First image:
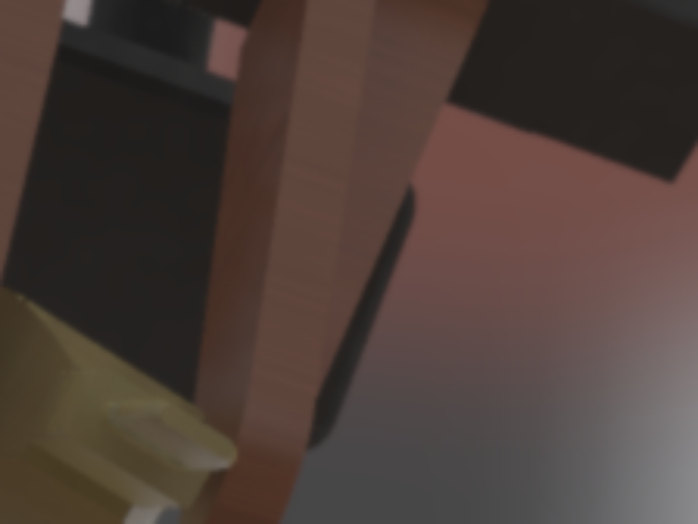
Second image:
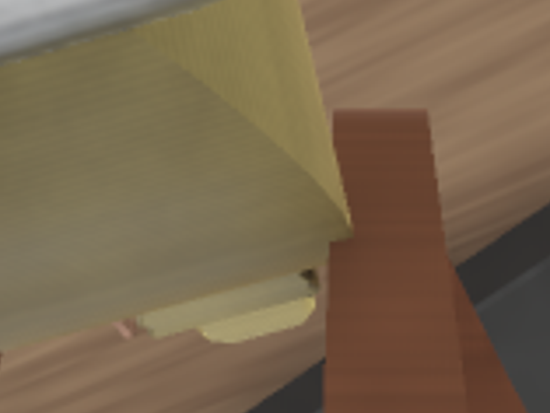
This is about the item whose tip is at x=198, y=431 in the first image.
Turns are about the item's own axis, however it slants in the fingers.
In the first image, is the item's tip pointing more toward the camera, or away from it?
Toward

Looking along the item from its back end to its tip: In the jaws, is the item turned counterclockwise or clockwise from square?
Counterclockwise

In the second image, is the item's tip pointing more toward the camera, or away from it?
Away
